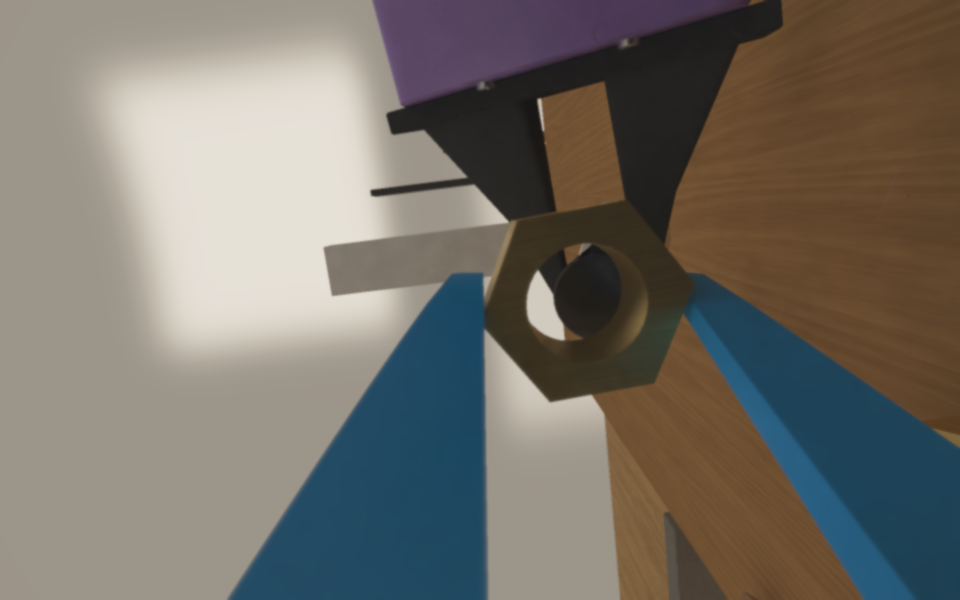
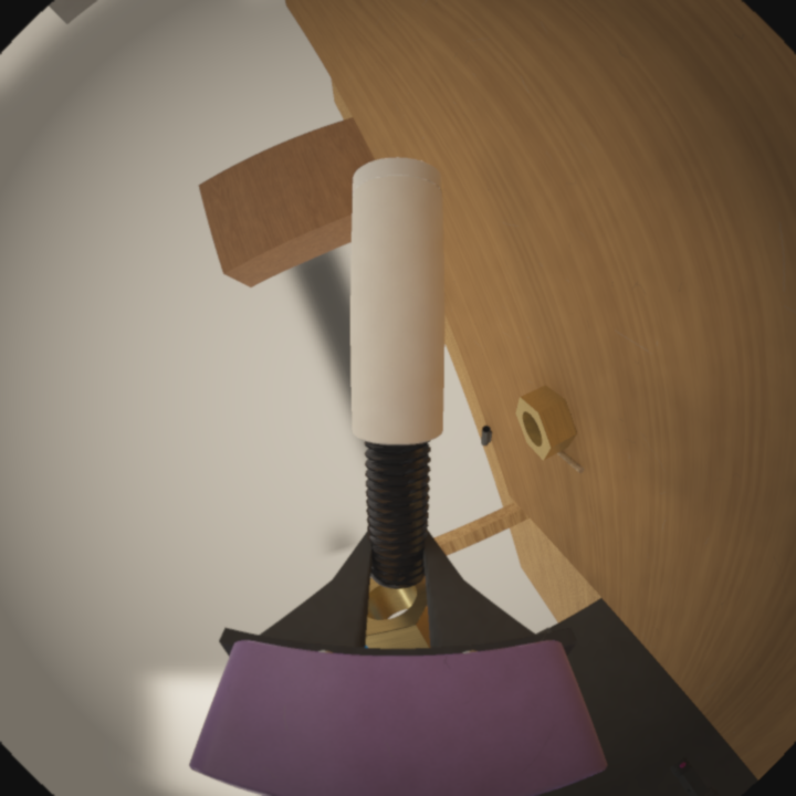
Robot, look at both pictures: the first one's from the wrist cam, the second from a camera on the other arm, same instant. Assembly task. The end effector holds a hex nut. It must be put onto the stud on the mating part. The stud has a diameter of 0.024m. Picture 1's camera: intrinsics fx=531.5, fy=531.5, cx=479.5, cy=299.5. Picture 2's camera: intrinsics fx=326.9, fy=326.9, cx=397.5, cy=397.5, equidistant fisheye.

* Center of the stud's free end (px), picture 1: x=596, y=299
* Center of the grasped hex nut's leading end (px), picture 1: x=570, y=290
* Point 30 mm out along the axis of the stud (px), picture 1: x=574, y=331
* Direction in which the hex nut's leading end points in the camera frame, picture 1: [0.00, -0.15, 0.99]
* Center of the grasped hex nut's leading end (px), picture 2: x=388, y=599
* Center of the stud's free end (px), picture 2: x=397, y=572
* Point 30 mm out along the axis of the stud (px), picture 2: x=397, y=618
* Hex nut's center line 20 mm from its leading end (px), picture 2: x=405, y=627
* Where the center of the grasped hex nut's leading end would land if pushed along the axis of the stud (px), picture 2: x=388, y=580
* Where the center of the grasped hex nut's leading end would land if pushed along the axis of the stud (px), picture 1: x=578, y=281

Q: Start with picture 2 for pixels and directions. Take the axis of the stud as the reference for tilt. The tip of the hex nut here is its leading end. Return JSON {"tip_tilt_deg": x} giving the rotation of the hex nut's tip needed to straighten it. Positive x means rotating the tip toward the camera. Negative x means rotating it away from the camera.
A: {"tip_tilt_deg": 2}

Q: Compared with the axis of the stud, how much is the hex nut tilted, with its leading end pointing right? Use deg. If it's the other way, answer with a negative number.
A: -21

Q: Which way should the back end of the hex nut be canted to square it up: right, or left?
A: It should be canted left.

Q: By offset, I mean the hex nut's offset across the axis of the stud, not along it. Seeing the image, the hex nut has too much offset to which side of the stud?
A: The left

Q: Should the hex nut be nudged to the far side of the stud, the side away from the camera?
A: Yes

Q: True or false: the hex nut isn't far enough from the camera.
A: True
